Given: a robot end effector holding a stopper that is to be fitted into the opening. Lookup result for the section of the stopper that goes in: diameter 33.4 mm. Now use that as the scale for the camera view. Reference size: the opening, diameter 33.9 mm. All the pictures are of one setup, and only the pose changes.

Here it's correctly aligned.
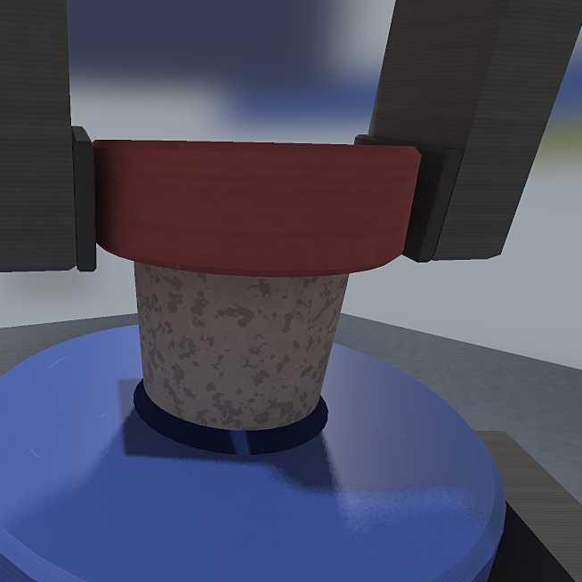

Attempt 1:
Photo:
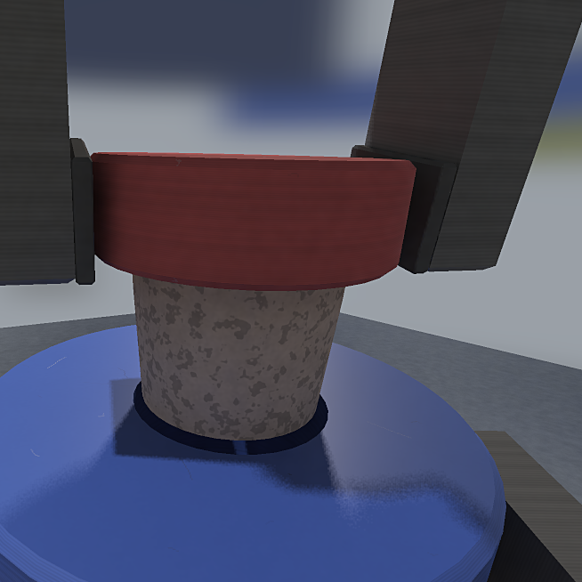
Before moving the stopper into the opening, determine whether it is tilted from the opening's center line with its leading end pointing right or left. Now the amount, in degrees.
0°
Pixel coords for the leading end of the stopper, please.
(227, 391)
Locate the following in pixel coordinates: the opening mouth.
(228, 397)
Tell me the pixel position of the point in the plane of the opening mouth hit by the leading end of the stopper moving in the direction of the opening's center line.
(227, 397)
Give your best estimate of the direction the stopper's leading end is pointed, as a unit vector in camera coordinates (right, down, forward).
[-0.02, 0.94, 0.34]
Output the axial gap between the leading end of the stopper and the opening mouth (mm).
1 mm

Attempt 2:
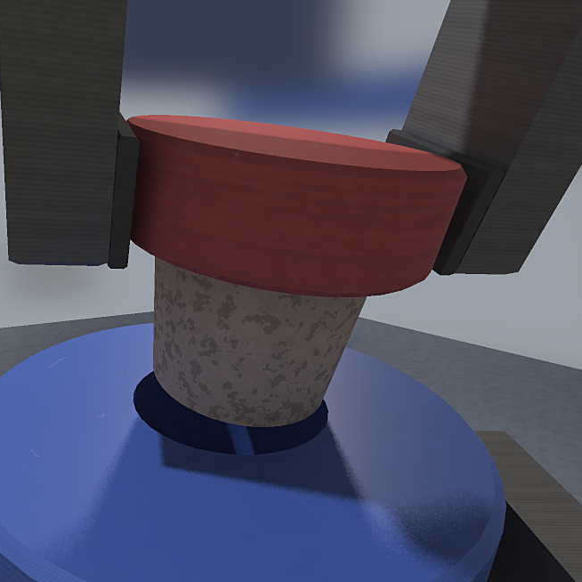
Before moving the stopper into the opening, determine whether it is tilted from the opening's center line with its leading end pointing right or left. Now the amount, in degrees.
Left, 6°
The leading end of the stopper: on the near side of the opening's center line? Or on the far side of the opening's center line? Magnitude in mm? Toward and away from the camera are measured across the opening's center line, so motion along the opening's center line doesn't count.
Far side, 2 mm
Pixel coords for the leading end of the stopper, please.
(237, 371)
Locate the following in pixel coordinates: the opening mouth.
(228, 397)
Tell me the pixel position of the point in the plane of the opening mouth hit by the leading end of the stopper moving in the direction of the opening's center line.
(235, 392)
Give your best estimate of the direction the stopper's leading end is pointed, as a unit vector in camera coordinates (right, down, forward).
[-0.11, 0.88, 0.45]
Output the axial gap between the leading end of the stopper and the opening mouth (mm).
4 mm

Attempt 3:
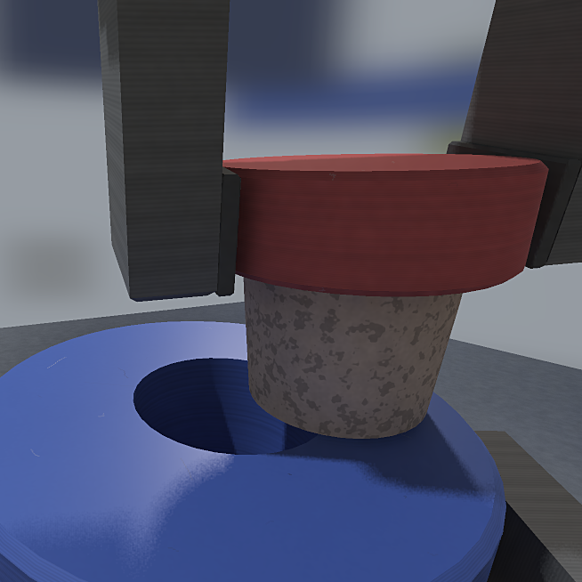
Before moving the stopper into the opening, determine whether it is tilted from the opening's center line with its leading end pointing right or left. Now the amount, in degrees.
Right, 2°
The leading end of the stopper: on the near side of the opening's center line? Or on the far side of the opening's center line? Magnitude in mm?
Far side, 7 mm
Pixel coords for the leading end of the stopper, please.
(333, 389)
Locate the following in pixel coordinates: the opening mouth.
(228, 397)
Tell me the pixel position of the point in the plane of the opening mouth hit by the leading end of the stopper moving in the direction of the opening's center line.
(332, 394)
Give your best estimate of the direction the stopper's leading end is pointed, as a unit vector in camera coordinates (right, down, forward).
[0.03, 0.93, 0.36]
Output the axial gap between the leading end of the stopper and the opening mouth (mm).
1 mm

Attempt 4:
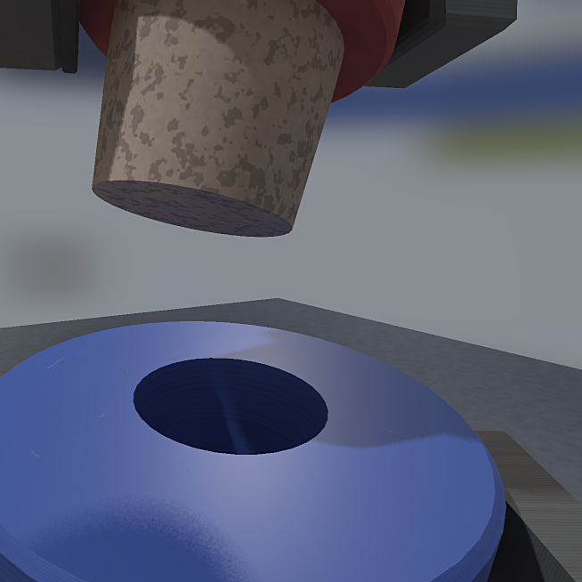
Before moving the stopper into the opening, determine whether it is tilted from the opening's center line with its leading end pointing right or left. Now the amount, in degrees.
Left, 9°
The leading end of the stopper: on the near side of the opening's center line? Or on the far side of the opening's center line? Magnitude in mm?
Near side, 3 mm
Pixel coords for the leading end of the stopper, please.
(191, 212)
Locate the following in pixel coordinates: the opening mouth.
(228, 397)
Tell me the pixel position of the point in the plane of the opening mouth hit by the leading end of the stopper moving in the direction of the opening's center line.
(183, 402)
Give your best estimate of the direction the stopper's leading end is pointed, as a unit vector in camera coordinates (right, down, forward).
[-0.20, 0.98, 0.04]
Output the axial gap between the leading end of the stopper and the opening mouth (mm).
32 mm

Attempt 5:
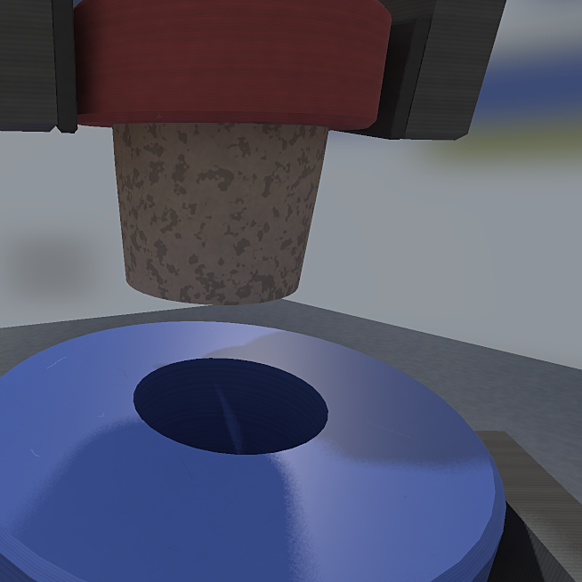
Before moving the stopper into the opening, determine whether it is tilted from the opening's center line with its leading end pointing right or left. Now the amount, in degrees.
0°
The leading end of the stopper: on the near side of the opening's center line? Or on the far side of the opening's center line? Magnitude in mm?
Far side, 7 mm
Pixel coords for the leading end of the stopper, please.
(211, 278)
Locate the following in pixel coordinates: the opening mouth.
(228, 397)
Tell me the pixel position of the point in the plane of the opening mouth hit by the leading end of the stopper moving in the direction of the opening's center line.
(205, 378)
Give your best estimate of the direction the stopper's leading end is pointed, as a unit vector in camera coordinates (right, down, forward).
[-0.02, 0.94, 0.34]
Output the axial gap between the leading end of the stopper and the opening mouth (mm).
20 mm
